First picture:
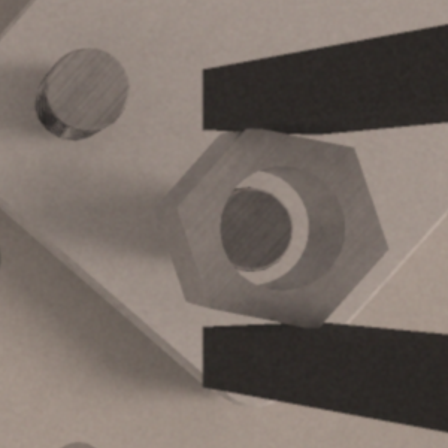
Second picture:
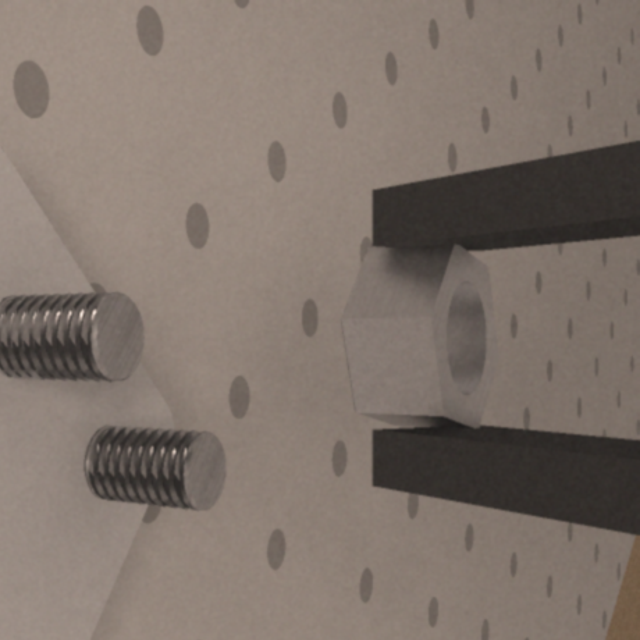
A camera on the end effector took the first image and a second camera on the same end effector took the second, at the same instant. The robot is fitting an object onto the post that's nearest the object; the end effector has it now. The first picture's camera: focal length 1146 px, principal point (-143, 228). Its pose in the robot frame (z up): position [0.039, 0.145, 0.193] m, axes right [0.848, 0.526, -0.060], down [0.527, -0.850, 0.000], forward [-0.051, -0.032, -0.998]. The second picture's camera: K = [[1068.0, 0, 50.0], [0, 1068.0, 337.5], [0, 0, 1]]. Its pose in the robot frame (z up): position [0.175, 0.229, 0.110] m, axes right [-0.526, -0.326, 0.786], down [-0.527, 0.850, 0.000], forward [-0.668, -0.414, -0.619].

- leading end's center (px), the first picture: (251, 227)
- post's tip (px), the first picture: (251, 229)
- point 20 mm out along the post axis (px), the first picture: (298, 229)
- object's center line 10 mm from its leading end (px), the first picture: (282, 228)
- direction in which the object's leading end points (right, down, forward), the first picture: [0.02, -0.01, 1.00]
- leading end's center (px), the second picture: (379, 338)
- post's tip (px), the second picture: (121, 337)
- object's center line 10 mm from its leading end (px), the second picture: (465, 338)
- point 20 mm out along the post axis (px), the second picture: (261, 336)
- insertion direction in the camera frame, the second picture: [-0.79, 0.00, 0.62]
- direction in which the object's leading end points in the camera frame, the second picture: [-0.76, 0.01, 0.65]
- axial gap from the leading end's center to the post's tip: 31 mm
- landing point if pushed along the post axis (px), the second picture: (157, 338)
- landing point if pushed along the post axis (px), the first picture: (188, 227)

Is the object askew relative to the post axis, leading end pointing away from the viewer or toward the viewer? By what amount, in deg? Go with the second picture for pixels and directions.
away, 2°

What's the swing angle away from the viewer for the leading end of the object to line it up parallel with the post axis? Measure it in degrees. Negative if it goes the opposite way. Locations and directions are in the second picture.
-2

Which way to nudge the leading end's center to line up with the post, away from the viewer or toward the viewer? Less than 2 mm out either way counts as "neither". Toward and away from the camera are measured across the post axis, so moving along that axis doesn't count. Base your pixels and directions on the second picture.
toward

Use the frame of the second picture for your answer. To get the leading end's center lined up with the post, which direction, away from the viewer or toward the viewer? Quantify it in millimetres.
toward, 9 mm

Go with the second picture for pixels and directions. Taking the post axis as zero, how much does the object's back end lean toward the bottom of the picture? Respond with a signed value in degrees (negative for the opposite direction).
0

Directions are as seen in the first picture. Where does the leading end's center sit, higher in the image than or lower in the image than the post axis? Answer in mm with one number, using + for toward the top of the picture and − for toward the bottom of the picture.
0
